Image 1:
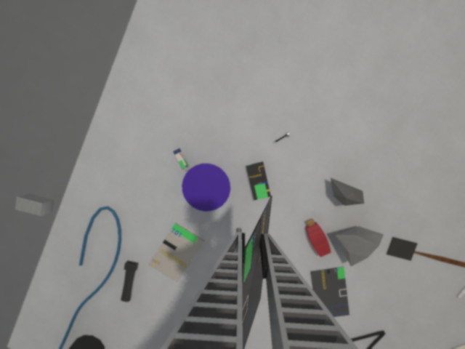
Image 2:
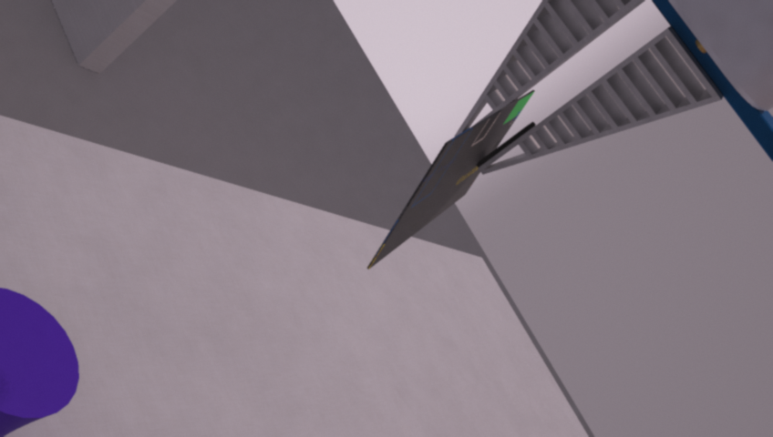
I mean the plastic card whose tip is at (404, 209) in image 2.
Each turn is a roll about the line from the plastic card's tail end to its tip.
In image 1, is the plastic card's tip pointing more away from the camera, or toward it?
Away

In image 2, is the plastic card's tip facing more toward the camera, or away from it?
Toward

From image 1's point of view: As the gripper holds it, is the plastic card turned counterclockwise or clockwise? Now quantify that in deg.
18° clockwise

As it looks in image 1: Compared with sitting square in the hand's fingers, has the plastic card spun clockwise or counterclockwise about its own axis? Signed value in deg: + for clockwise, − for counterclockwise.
18

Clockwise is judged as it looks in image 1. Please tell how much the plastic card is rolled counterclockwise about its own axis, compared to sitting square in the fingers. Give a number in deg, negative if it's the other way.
-18
